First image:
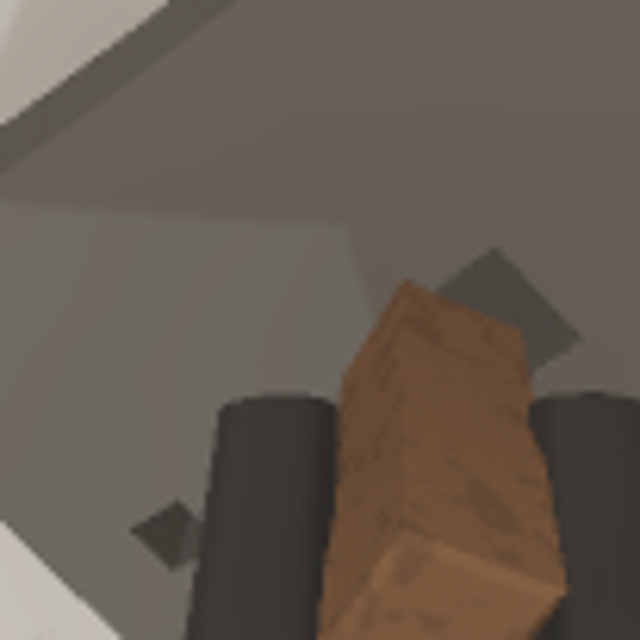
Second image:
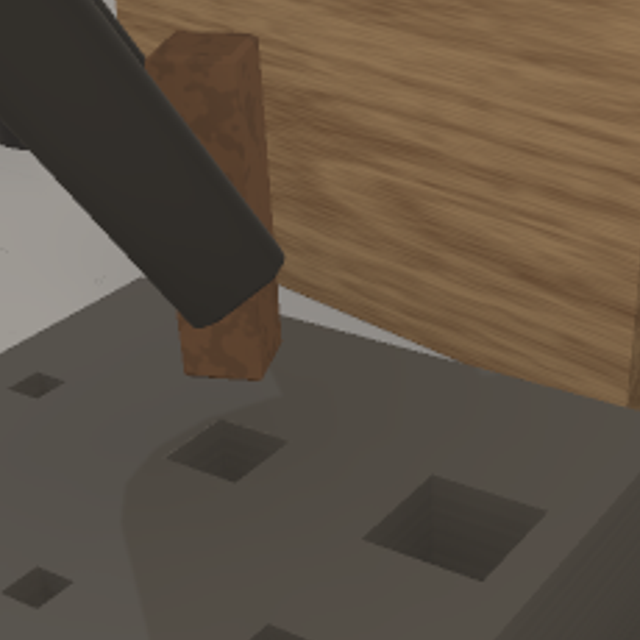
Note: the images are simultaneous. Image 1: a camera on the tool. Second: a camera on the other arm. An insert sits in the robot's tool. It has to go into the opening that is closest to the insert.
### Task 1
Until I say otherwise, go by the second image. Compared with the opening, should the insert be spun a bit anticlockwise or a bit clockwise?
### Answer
clockwise
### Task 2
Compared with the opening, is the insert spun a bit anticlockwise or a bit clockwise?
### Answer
anticlockwise
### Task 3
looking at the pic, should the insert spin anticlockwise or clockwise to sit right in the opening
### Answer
clockwise
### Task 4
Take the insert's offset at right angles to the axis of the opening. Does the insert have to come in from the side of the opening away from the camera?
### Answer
Yes
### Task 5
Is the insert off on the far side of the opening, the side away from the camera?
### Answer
Yes
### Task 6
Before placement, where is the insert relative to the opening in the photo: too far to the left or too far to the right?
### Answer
It's too far to the right.
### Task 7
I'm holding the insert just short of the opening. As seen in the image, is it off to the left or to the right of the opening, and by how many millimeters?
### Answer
To the right, 1.9 mm
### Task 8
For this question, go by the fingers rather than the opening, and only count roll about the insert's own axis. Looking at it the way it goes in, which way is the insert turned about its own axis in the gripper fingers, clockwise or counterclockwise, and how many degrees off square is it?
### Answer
28° clockwise
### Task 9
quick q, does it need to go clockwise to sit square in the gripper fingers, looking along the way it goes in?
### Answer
no
